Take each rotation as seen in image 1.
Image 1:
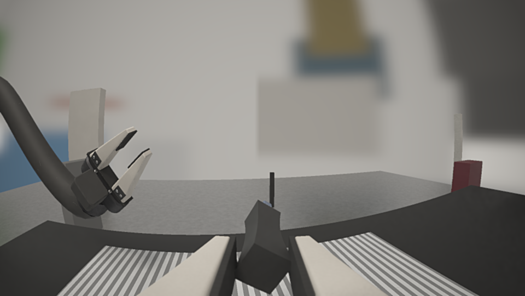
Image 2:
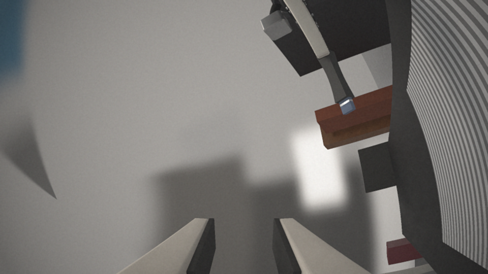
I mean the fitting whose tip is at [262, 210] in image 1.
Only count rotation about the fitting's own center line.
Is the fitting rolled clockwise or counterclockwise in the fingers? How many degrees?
clockwise, 30.8°
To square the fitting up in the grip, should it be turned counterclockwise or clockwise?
counterclockwise
